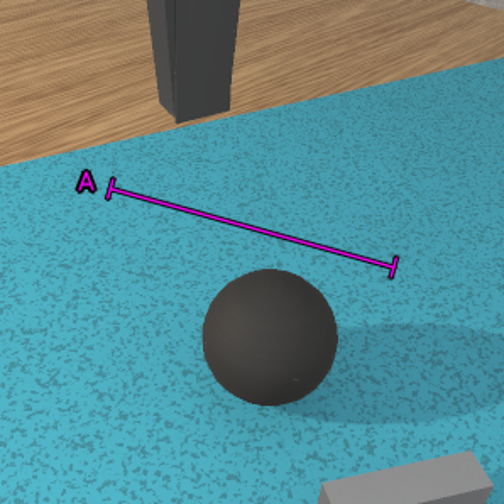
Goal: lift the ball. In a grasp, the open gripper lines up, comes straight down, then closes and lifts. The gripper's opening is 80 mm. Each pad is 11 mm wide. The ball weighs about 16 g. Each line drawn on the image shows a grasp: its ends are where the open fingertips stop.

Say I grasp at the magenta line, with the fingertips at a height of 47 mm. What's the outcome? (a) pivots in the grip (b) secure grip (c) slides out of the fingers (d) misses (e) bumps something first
d
